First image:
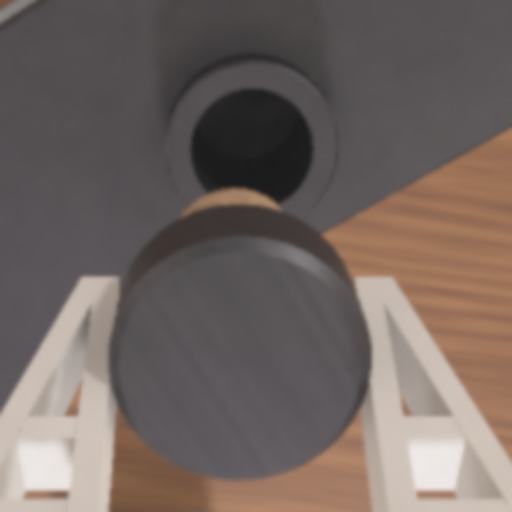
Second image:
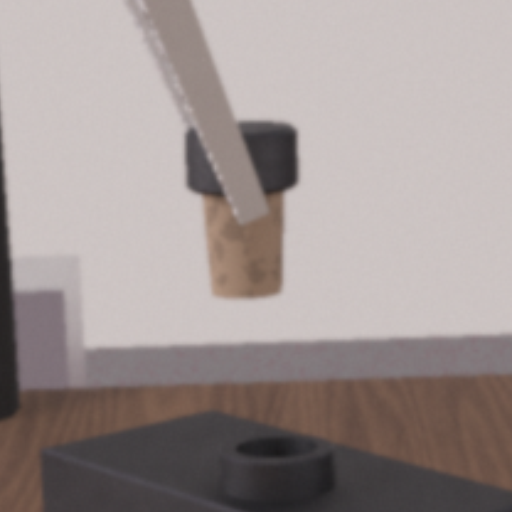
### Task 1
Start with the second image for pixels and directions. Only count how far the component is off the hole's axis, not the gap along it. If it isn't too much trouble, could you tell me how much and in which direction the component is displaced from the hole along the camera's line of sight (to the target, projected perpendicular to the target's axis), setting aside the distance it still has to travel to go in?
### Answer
2.3 mm away from the camera
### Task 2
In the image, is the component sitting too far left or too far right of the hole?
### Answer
Left
